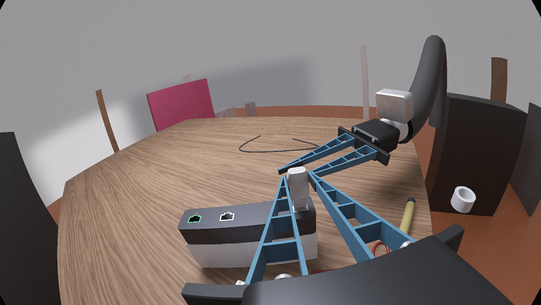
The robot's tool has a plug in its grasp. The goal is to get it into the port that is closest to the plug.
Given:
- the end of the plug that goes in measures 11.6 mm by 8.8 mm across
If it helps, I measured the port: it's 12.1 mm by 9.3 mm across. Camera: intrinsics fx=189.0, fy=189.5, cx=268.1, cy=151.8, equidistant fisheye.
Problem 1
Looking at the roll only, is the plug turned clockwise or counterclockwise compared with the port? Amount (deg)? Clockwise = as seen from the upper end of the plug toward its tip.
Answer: Hard to tell from this view: somewhere between 7.0 deg clockwise and 22.0 deg counterclockwise. I'd look again from closer, or from another side.

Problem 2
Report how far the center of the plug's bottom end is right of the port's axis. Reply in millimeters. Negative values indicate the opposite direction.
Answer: 0

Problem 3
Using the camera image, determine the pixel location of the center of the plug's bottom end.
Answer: (300, 208)

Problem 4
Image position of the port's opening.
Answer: (300, 208)

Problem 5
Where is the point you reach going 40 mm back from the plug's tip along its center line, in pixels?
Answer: (296, 172)

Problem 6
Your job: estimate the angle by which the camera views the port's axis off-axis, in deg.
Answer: 48.1 deg

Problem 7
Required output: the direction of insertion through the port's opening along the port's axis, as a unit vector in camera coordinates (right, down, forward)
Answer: [0.16, 0.90, 0.40]

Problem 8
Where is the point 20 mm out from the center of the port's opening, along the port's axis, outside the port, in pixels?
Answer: (298, 191)

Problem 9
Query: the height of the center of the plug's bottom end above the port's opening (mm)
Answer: 0 mm

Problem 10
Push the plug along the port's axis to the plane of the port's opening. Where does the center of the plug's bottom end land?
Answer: (300, 208)

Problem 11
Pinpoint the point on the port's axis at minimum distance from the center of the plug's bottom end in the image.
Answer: (300, 207)

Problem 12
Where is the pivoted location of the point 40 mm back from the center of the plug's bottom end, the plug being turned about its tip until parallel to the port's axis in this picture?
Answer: (297, 172)
